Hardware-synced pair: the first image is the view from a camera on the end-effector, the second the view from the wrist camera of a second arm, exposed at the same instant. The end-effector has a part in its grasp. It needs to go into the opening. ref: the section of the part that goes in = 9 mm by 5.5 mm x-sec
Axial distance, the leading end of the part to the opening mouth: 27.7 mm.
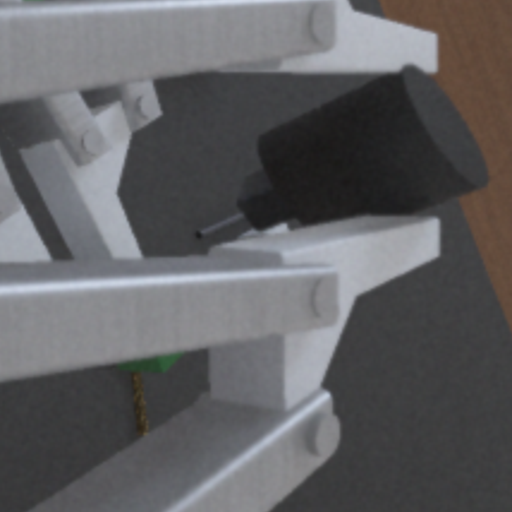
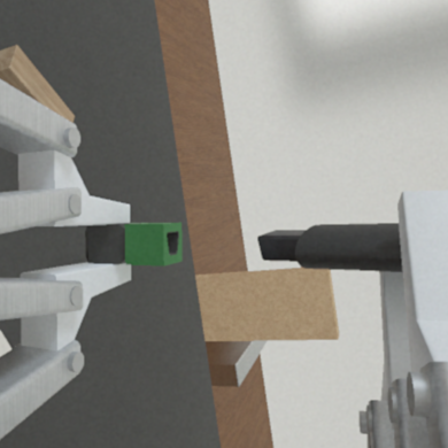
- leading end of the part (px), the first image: (254, 207)
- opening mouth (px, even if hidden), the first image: (168, 318)
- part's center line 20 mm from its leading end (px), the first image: (347, 168)
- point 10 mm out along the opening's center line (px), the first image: (211, 318)
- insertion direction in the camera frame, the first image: [-0.83, 0.10, 0.54]
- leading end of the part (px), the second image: (267, 245)
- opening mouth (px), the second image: (173, 243)
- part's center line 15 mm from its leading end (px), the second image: (342, 246)
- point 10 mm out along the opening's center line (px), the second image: (209, 243)
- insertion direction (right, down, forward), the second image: [-0.90, 0.01, 0.44]
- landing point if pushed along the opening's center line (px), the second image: (144, 244)
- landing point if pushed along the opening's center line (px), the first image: (128, 215)
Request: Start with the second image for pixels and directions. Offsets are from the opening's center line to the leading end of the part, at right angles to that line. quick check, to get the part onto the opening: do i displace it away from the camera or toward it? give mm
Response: away from the camera, 19.5 mm
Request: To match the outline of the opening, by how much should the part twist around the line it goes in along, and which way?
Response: Clockwise, 6°.
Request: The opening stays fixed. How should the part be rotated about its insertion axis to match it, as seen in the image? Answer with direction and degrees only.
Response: clockwise 6 degrees
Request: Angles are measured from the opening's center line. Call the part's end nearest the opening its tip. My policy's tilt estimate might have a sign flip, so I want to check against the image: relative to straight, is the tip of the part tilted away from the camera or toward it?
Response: The tip is tilted away from the camera.
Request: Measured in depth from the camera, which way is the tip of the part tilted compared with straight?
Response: Away from the camera
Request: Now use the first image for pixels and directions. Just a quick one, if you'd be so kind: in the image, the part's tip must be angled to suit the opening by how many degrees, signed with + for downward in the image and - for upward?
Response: -13°
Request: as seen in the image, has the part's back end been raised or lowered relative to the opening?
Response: it's been raised.
